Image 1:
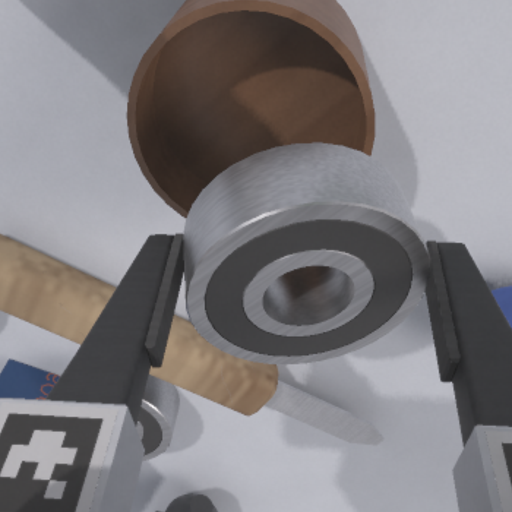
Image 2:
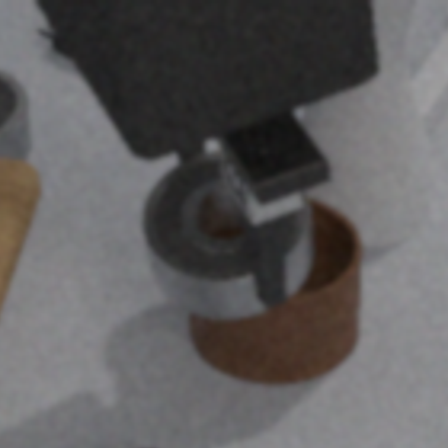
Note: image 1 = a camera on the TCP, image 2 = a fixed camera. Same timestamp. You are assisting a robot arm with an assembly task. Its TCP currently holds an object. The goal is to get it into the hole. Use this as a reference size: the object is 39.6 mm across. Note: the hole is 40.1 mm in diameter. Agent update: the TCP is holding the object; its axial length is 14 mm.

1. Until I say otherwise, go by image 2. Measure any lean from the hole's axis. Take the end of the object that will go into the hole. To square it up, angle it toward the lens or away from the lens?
Toward the lens
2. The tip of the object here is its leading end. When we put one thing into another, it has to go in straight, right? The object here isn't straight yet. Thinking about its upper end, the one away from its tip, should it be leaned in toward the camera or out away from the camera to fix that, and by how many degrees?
Out away from the camera, 14 degrees.
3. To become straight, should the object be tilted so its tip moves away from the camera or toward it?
It should be tilted so its tip moves toward the camera.
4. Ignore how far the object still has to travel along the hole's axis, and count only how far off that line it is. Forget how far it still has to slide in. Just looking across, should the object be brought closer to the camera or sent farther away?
farther away
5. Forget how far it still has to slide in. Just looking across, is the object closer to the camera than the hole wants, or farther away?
closer
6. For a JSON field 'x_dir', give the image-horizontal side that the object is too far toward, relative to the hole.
left
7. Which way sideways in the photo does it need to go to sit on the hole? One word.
right
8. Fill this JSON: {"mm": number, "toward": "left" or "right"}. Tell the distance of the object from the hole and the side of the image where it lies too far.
{"mm": 10.5, "toward": "left"}
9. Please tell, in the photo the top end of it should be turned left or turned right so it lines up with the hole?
right
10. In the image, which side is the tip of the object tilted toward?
Right
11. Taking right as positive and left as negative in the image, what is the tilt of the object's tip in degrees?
5°
